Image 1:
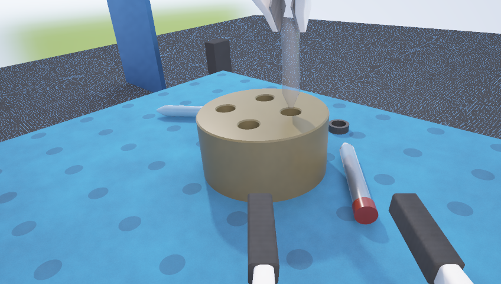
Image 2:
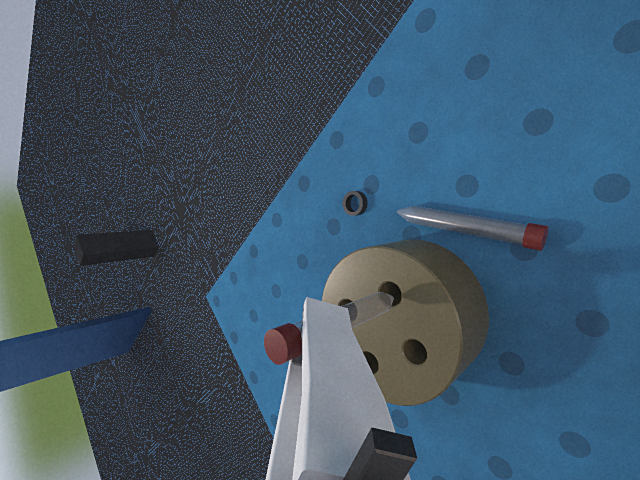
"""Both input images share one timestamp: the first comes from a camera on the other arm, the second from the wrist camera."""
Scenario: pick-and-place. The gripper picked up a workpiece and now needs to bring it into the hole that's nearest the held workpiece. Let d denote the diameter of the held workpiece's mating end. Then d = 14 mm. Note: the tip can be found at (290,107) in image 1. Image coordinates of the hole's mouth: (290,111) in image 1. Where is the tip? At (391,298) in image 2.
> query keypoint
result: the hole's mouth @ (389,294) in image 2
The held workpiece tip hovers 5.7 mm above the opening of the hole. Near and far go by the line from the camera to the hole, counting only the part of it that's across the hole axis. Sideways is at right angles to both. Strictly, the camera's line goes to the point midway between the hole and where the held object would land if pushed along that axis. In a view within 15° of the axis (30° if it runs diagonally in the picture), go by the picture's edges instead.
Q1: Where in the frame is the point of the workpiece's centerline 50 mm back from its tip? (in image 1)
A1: (290,48)

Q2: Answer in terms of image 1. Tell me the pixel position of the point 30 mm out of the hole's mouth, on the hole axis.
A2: (290,78)

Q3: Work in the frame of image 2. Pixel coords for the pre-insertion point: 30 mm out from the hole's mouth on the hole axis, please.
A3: (366,303)

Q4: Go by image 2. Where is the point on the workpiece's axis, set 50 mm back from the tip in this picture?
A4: (348,316)

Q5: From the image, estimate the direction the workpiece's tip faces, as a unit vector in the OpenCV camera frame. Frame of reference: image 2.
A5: [0.66, -0.09, 0.75]

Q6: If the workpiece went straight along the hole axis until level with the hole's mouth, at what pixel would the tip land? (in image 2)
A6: (395,296)

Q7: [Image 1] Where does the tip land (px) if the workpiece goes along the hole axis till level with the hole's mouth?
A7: (290,113)

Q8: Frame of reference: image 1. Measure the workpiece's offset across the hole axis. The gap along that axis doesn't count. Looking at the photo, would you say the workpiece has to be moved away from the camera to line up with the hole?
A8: Yes

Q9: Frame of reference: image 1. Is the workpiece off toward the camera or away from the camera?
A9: toward the camera

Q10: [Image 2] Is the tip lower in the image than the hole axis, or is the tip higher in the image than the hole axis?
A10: Lower
